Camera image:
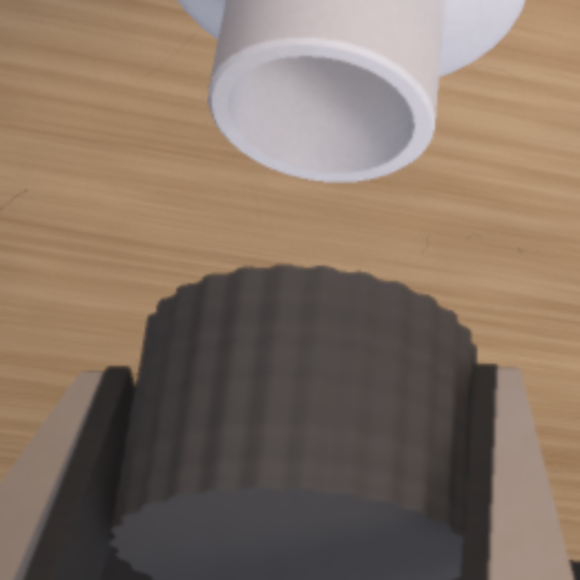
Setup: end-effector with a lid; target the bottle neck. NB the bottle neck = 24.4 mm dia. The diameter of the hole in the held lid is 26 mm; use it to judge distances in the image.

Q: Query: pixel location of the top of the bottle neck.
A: (322, 118)
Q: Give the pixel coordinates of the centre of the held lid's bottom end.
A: (314, 349)
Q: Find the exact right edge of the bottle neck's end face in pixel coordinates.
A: (429, 134)
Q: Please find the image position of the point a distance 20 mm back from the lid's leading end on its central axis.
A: (295, 545)
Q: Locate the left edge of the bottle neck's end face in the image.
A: (211, 101)
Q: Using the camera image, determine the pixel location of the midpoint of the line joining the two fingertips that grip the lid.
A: (308, 397)
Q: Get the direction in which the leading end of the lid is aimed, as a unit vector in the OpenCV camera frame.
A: [-0.01, -0.86, 0.50]
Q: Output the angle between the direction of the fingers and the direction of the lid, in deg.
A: 21 degrees
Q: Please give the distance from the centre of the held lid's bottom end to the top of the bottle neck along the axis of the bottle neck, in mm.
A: 27.8 mm
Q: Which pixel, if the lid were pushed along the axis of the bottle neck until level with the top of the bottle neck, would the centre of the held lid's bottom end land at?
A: (342, 126)
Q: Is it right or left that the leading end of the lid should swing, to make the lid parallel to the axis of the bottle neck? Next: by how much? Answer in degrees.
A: Right, 2 degrees
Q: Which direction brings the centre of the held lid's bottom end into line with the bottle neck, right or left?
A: Left
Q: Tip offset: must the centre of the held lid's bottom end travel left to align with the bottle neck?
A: Yes
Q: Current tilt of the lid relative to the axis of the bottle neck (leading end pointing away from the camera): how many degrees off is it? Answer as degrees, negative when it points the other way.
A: 0
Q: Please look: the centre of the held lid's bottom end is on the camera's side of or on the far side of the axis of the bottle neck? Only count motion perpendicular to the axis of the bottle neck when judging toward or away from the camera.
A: Far side
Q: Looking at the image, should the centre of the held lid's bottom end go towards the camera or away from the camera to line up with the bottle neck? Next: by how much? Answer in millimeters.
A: Towards, 0.9 mm
